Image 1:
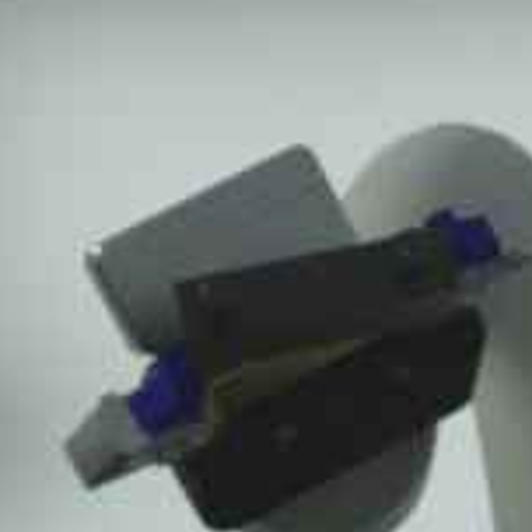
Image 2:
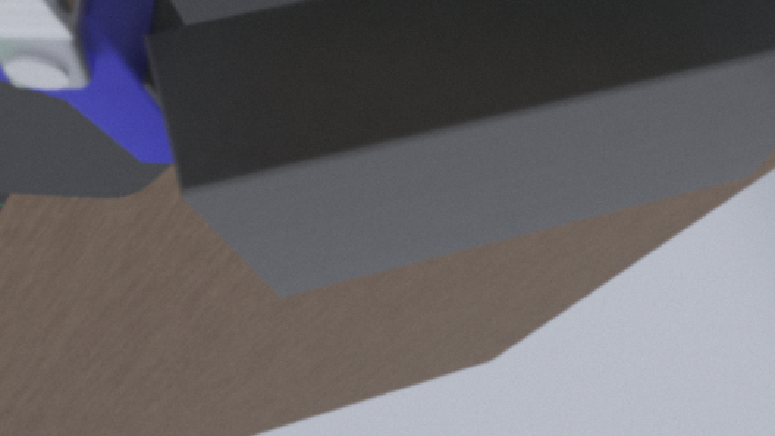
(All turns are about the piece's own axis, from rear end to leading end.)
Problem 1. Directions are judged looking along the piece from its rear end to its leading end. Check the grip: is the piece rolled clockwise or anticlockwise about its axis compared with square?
anticlockwise

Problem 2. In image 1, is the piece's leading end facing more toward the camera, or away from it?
toward
